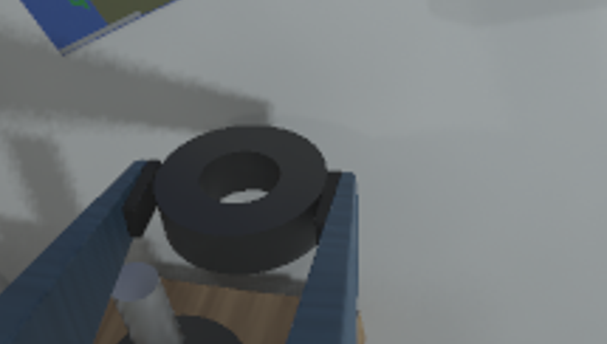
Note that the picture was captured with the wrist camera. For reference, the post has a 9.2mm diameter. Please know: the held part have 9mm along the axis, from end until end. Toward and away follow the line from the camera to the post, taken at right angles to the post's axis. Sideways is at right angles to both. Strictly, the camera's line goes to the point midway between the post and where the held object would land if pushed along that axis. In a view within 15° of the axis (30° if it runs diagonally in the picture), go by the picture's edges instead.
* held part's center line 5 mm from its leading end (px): (243, 193)
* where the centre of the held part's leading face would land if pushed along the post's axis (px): (254, 239)

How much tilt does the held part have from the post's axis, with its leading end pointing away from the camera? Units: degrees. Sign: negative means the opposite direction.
-2

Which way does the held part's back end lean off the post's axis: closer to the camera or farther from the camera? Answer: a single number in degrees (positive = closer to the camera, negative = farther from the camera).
-2
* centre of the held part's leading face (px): (248, 215)

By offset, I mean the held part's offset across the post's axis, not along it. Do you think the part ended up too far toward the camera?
No

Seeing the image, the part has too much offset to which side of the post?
The right

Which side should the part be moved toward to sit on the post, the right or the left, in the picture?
left
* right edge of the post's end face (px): (158, 274)
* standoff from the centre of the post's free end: 6 mm
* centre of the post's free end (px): (133, 281)
